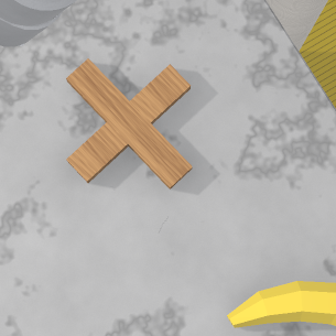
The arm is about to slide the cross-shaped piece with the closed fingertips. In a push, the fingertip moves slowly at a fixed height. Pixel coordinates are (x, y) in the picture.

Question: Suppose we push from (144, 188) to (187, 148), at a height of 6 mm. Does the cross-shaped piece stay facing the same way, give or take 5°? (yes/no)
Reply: no
